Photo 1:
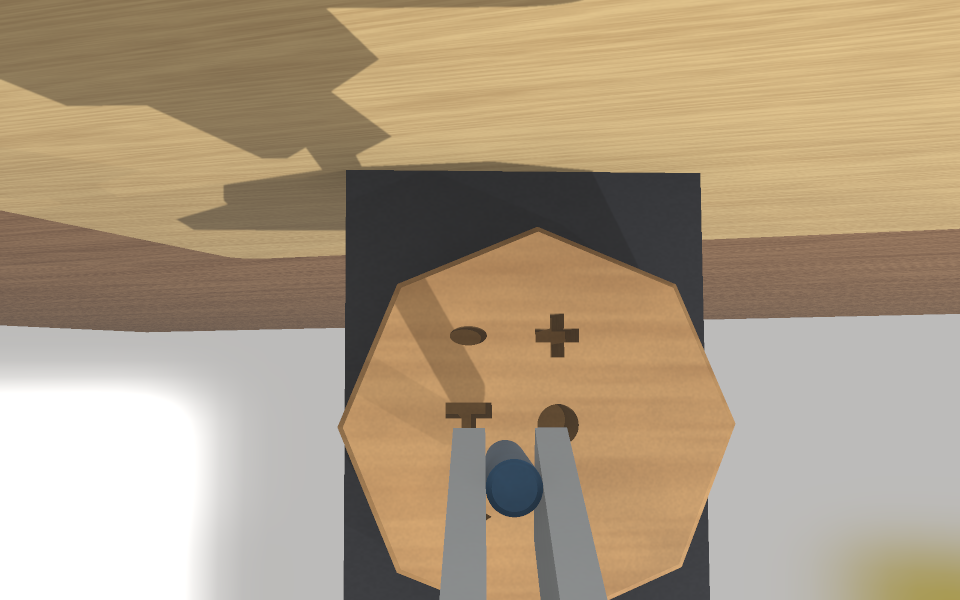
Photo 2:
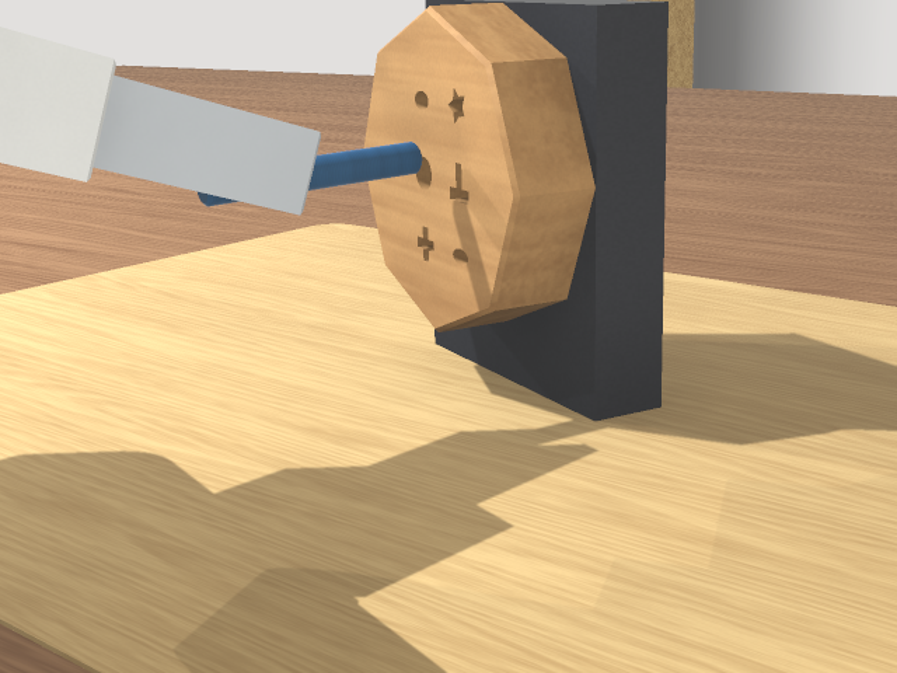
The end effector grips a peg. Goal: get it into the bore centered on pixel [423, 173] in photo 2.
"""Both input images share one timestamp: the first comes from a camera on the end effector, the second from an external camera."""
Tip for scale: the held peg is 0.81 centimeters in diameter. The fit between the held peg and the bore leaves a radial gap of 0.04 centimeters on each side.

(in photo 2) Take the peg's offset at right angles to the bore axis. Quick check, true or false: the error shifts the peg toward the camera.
True
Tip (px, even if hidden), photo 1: [505, 459]
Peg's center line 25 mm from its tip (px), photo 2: [328, 170]
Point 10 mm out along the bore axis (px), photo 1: [565, 428]
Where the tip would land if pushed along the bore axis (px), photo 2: [445, 154]
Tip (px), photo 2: [415, 157]
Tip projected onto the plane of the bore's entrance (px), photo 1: [501, 455]

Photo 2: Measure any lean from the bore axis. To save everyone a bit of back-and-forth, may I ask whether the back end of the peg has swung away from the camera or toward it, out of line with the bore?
Toward
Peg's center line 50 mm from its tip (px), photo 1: [512, 483]
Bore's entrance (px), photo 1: [558, 424]
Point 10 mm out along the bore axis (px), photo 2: [389, 177]
